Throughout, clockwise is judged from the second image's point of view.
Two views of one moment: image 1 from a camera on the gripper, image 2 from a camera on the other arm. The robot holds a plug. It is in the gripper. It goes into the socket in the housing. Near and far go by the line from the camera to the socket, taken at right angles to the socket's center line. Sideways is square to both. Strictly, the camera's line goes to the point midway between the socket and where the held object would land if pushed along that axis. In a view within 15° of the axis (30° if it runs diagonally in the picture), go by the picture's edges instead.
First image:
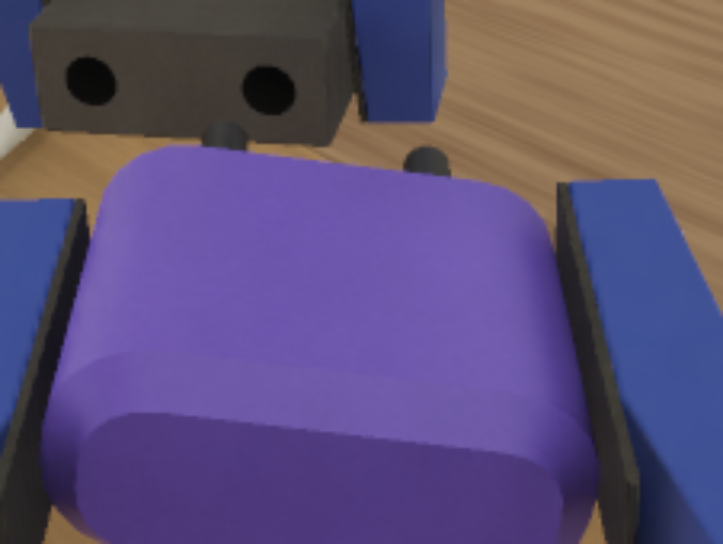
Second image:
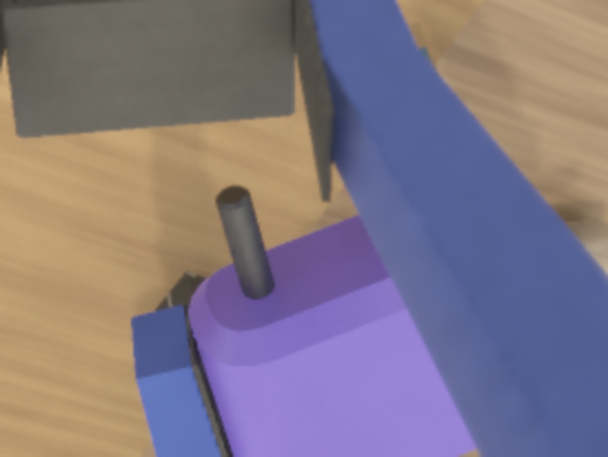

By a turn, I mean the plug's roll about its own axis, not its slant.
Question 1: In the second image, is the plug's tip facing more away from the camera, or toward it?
Toward
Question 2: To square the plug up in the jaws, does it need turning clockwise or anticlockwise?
Clockwise
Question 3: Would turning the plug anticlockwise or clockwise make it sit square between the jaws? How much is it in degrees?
10° clockwise
